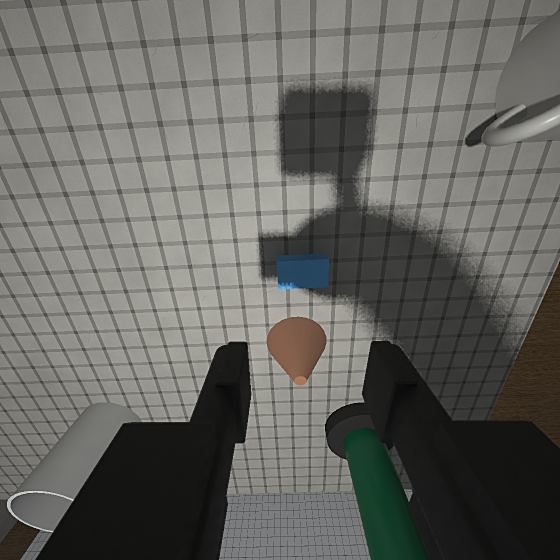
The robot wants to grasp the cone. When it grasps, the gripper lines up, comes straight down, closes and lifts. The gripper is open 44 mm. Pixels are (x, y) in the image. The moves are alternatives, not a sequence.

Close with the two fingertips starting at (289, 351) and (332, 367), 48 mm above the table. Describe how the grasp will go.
It slips out as the fingers close.

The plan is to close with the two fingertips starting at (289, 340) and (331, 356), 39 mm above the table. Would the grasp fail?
Yes
